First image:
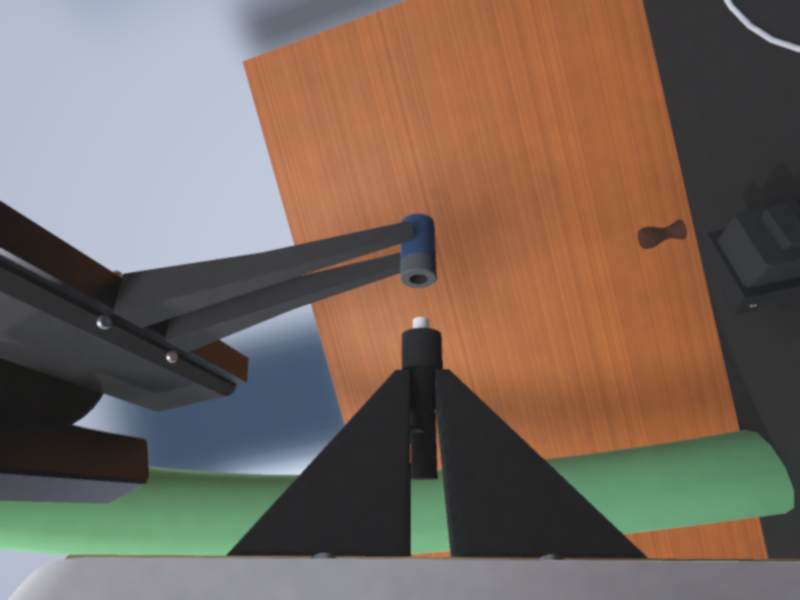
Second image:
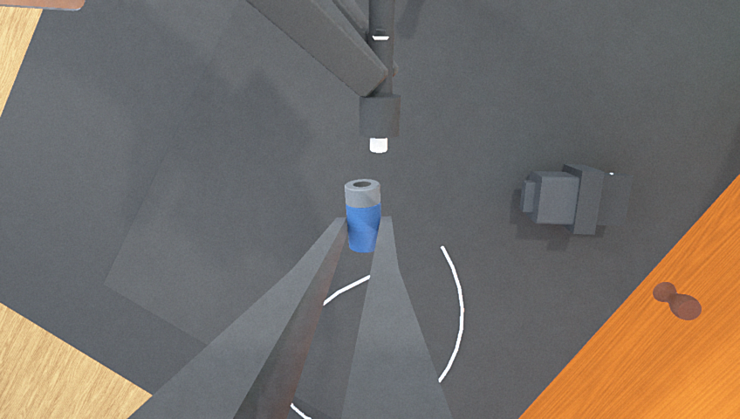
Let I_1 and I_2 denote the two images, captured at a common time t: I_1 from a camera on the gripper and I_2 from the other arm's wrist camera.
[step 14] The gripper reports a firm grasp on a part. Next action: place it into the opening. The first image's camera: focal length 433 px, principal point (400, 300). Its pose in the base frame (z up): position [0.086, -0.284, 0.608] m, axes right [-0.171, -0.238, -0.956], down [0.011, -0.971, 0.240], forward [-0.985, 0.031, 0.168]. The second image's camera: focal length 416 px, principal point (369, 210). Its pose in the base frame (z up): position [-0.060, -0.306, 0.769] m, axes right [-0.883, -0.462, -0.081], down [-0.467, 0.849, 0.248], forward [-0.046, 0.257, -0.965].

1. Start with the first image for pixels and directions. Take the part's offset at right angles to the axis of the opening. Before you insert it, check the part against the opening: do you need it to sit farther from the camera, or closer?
Closer
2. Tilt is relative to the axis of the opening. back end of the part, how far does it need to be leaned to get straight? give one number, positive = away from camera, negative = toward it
-4°
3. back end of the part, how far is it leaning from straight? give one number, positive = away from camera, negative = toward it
+4°
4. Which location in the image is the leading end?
(421, 319)
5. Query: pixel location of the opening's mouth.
(418, 279)
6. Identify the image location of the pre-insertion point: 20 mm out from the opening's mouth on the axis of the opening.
(419, 332)
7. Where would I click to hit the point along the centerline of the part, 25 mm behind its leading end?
(422, 393)
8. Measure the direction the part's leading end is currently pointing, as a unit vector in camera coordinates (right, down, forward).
[0.00, -0.90, 0.43]
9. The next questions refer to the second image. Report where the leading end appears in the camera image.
(378, 150)
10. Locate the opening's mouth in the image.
(362, 184)
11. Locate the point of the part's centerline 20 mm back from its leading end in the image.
(380, 89)
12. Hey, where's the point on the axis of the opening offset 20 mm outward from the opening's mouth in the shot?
(358, 127)
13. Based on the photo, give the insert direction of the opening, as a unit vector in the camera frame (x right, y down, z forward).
[0.05, 0.93, 0.37]
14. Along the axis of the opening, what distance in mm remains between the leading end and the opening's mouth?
12.2 mm
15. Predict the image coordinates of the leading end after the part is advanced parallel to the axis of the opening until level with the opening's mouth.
(380, 184)
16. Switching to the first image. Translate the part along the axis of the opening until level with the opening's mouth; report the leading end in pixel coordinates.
(420, 289)
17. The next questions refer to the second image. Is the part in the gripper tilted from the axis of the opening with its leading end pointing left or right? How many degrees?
4° left
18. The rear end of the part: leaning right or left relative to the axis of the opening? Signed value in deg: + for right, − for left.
4
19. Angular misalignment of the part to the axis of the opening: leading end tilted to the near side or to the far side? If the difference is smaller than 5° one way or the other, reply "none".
none
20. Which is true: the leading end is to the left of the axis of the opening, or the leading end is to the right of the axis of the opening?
Right
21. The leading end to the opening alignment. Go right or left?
Left
